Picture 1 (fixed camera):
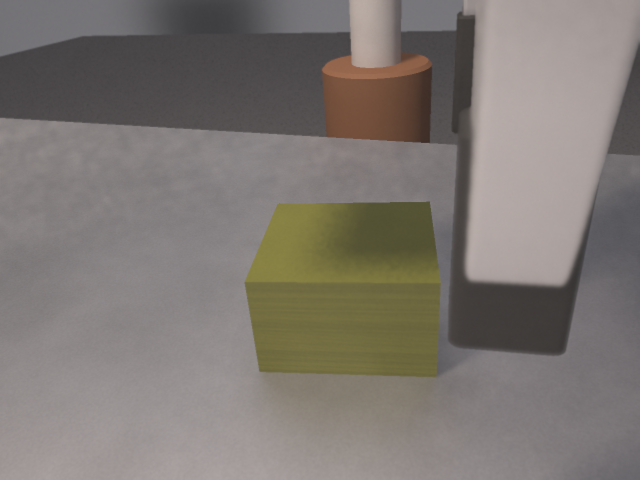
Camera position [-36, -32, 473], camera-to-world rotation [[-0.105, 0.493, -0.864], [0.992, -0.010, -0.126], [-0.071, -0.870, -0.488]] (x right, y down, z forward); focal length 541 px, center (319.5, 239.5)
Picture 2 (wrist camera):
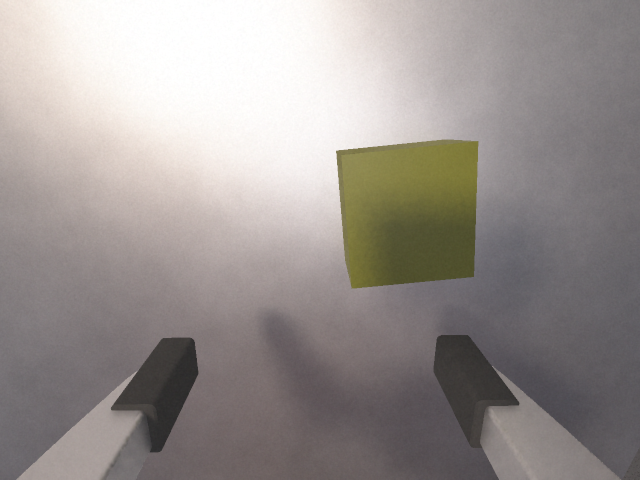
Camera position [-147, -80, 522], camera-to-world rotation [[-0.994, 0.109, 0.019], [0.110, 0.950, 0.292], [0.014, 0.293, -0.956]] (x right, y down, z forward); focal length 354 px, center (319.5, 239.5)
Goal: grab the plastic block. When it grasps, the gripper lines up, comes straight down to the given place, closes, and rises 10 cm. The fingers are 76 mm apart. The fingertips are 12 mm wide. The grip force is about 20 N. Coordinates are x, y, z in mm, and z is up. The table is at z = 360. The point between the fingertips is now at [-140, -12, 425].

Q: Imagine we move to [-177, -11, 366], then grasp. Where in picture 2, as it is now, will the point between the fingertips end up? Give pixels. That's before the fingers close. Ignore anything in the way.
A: [393, 273]

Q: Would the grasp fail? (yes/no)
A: yes

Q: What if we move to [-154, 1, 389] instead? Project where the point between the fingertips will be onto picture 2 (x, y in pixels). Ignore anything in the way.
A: [351, 326]

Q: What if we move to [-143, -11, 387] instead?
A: [322, 300]
